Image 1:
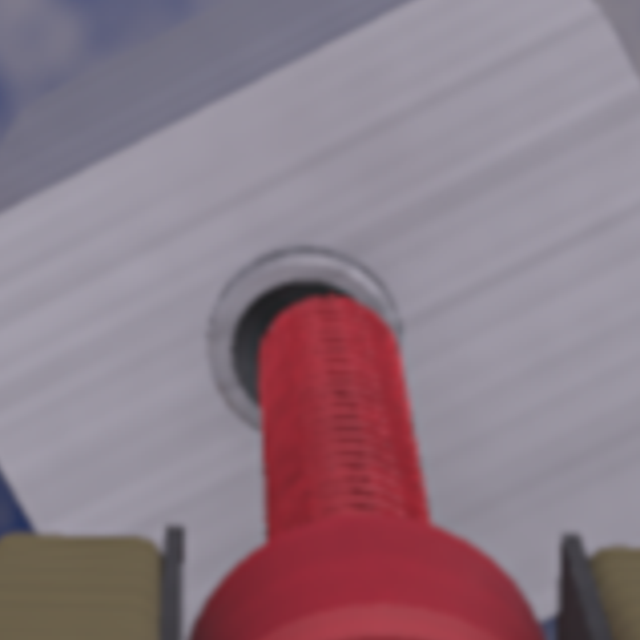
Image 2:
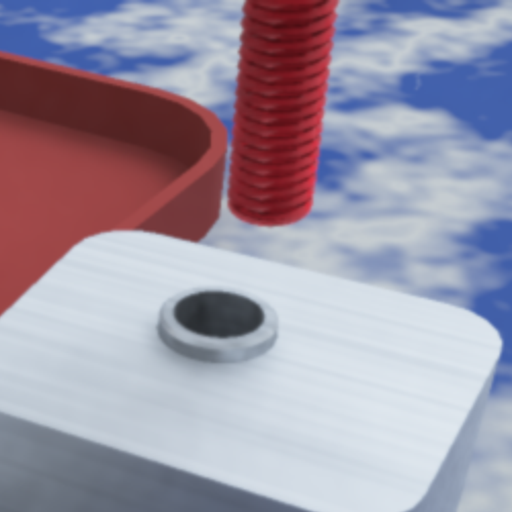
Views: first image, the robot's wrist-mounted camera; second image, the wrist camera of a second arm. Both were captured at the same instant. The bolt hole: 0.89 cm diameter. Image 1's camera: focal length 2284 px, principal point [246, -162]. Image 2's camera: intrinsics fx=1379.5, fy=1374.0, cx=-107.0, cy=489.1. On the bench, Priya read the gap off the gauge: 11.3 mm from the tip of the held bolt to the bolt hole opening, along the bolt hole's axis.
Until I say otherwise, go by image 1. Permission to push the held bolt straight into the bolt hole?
Not yet. Tilt the held bolt's tail end 4 degrees closer to the camera, pivoting on its tip. Move the held bolt 1.4 mm left and 3.5 mm farther from the camera. Then push it straight in.
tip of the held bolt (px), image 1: [329, 361]
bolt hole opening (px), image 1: [305, 351]
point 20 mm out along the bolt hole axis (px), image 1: [306, 488]
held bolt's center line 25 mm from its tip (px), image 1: [356, 599]
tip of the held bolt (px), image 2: [269, 206]
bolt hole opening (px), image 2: [218, 313]
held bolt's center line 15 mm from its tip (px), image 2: [284, 56]
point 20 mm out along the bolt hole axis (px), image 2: [240, 124]
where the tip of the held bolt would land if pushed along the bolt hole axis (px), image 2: [255, 309]
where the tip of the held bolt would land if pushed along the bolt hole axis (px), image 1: [327, 294]

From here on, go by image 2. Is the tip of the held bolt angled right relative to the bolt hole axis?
yes

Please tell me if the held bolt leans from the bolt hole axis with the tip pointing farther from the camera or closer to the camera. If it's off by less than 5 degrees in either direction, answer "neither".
neither

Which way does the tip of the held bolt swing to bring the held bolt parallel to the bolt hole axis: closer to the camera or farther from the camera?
closer
